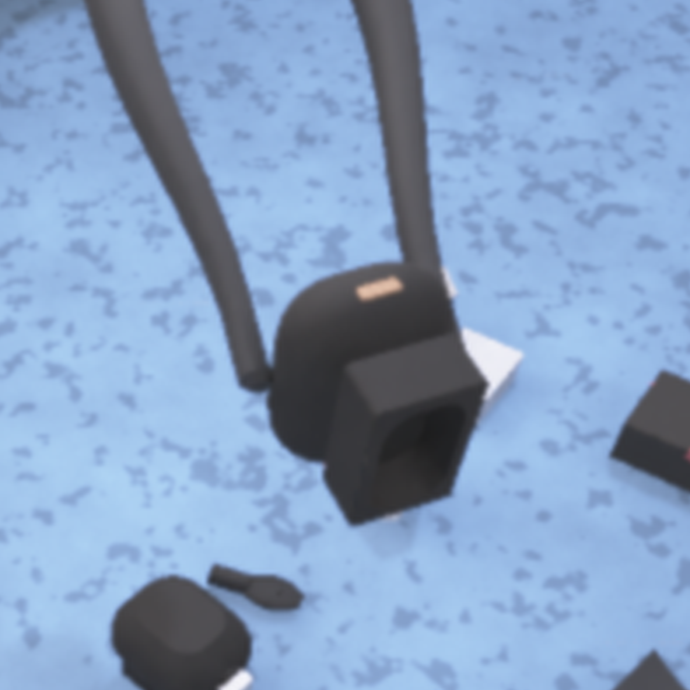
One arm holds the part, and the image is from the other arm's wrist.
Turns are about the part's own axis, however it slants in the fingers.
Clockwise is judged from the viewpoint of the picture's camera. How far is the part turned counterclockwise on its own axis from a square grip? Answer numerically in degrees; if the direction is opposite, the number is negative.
6.4
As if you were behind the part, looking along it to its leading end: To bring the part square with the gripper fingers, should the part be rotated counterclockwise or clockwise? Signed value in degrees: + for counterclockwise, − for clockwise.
6.4
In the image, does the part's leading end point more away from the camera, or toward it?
toward
